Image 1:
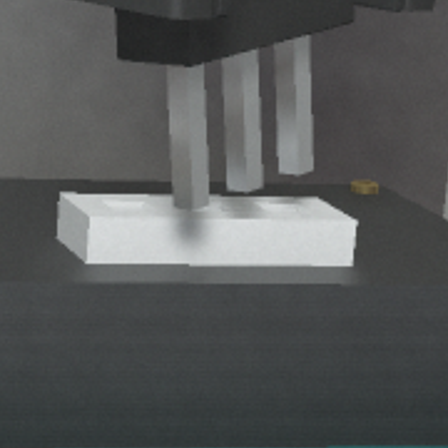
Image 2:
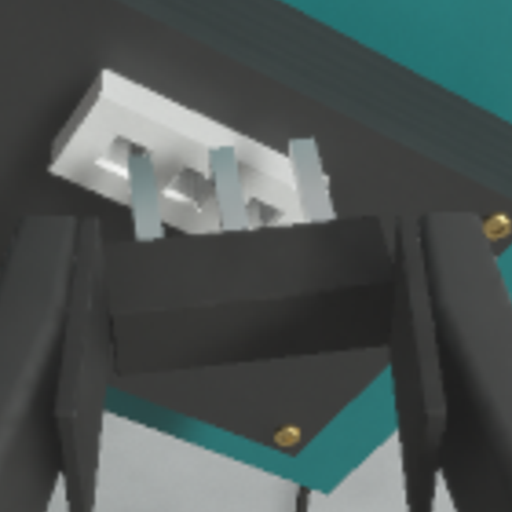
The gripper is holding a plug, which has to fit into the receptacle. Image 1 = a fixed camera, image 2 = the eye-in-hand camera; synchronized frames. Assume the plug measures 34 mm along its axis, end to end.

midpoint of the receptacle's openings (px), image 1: [207, 206]
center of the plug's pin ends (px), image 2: [221, 156]
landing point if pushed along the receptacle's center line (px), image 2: [220, 135]
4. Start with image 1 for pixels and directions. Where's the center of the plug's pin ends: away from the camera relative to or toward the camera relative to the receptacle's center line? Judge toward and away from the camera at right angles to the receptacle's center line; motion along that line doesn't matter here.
toward
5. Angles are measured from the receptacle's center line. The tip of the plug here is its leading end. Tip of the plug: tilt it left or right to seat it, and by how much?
Left by 7°
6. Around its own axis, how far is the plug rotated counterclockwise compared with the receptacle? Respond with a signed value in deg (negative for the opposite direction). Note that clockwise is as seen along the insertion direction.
33
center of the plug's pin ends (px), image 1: [245, 188]
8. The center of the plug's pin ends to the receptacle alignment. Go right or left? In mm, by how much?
left, 5 mm
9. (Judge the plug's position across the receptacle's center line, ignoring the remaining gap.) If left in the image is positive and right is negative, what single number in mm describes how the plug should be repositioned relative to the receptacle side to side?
+5 mm
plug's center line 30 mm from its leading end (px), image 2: [250, 309]
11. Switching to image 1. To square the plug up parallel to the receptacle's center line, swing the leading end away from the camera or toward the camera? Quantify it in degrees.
toward, 3°
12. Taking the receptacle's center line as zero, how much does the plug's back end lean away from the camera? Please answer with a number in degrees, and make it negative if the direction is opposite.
-3
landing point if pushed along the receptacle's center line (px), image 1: [241, 223]
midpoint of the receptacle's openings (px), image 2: [191, 187]
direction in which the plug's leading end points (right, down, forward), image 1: [0.07, 0.95, 0.31]
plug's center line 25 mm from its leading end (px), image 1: [238, 13]
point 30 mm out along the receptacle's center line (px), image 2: [190, 327]
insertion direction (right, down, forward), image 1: [-0.06, 0.96, 0.28]
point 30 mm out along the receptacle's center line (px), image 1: [225, 2]
